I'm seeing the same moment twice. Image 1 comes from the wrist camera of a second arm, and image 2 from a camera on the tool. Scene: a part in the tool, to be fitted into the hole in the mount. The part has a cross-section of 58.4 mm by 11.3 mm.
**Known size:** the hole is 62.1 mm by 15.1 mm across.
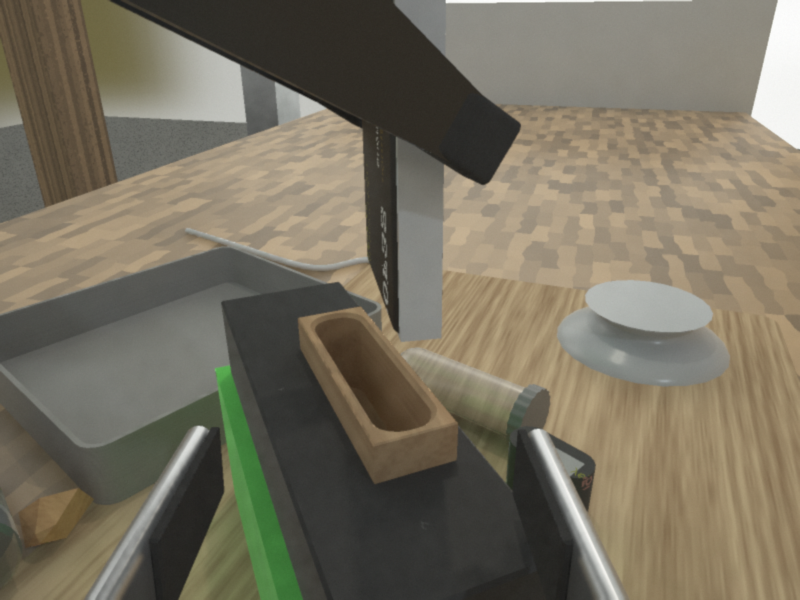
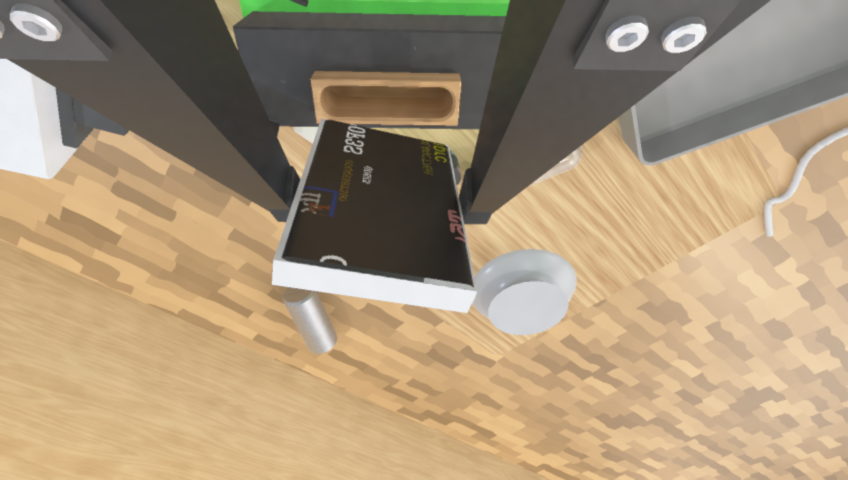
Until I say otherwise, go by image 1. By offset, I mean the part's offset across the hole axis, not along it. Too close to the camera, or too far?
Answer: Too far.

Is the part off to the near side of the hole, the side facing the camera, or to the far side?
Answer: far

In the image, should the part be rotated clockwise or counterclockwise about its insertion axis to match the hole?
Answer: counterclockwise

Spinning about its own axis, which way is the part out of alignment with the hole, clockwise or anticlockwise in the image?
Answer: It's out clockwise.

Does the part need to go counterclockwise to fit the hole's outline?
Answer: Yes

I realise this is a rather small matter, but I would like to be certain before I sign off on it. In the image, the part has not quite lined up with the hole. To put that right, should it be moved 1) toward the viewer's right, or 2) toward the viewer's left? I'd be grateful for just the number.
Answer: 2

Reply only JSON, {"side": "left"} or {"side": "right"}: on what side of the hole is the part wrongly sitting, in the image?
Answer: {"side": "right"}

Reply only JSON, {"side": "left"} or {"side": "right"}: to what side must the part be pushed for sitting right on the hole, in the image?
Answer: {"side": "left"}

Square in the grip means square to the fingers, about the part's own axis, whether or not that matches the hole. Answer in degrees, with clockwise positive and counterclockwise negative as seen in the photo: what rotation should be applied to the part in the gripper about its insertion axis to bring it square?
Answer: -13°

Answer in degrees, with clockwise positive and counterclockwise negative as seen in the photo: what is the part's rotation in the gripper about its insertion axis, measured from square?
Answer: +13°

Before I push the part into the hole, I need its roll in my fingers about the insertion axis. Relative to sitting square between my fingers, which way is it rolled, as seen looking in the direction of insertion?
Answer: Clockwise

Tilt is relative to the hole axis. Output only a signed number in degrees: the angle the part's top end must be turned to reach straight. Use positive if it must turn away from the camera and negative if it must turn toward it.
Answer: -2
